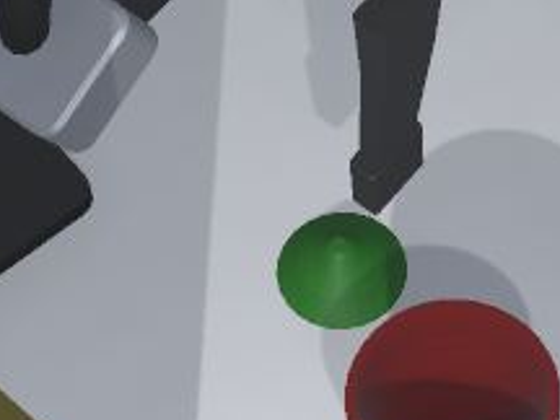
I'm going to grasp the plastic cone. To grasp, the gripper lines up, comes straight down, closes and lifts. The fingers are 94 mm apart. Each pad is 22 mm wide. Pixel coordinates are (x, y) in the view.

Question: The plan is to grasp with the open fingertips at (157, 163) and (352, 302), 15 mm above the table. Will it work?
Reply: No.
